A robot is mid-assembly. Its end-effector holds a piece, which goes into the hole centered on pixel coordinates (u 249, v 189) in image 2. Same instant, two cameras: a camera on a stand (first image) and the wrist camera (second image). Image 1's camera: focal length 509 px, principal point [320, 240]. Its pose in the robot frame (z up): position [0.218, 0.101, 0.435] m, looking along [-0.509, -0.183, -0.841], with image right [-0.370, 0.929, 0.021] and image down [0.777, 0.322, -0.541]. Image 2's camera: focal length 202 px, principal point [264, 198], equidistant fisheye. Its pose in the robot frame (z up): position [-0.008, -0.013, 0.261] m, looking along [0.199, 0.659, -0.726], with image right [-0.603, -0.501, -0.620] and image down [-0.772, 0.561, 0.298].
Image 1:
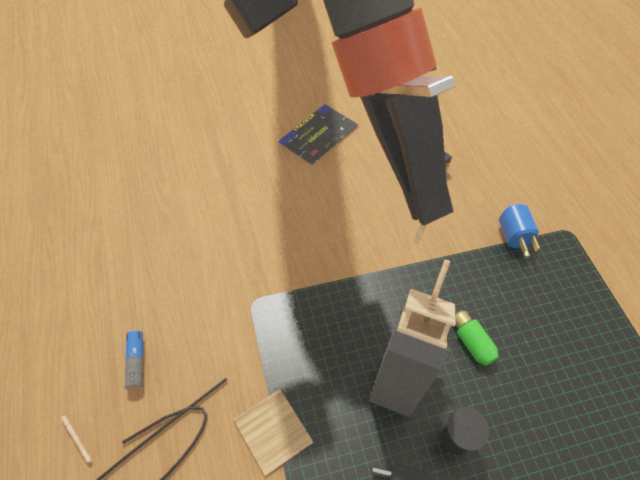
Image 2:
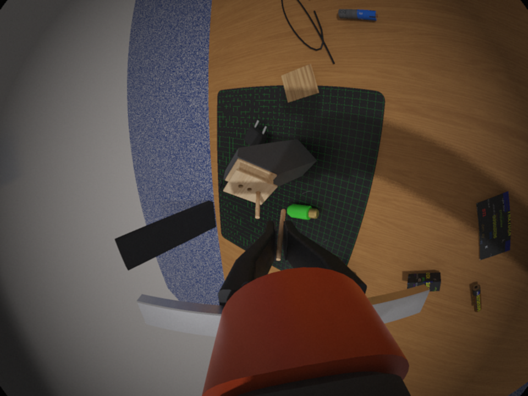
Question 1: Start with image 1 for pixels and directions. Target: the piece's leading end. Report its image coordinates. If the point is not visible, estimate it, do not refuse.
[415, 243]

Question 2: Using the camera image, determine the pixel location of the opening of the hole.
[432, 305]

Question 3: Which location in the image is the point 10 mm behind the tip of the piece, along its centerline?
[420, 231]

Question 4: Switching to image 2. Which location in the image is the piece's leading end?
[283, 209]

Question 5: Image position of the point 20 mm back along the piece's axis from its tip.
[281, 229]

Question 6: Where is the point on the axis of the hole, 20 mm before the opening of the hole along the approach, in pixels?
[248, 205]

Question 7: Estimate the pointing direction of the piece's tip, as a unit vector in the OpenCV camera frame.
[0.14, -0.76, 0.63]

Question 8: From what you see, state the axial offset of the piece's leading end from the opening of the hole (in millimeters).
33 mm

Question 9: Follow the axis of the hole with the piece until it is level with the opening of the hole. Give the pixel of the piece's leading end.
[281, 182]

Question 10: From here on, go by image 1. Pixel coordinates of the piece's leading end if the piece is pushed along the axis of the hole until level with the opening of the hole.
[401, 285]

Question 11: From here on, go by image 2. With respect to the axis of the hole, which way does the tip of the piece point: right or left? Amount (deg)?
Right, 8 degrees

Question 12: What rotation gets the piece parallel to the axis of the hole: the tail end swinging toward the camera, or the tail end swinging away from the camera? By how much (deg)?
Toward, 1 degree

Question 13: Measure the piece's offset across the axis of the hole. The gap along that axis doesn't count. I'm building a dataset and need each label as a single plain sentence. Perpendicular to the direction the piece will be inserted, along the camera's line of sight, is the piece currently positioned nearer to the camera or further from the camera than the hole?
It is positioned nearer to the camera.

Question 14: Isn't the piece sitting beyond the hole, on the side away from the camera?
No

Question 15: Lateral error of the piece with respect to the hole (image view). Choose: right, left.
Right

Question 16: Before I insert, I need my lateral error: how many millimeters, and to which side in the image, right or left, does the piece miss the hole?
31 mm, right
